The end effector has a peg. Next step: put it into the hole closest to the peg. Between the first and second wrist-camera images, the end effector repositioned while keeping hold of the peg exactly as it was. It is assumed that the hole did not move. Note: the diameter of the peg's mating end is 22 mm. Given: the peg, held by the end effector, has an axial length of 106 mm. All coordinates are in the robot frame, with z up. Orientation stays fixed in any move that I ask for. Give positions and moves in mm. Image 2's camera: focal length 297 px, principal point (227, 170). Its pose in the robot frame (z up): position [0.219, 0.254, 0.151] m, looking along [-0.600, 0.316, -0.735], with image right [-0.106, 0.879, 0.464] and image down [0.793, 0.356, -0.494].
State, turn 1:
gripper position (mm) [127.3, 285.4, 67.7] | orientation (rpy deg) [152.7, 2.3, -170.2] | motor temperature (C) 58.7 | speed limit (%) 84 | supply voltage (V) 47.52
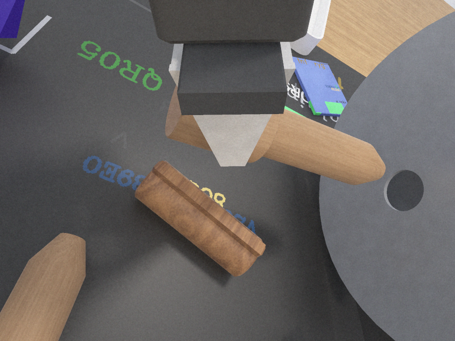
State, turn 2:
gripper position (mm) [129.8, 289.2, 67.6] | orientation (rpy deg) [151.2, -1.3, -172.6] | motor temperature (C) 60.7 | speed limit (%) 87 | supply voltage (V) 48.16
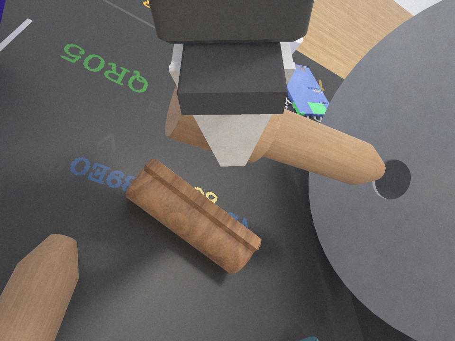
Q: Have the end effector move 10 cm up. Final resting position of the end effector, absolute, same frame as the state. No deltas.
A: [129.8, 289.2, 167.6]
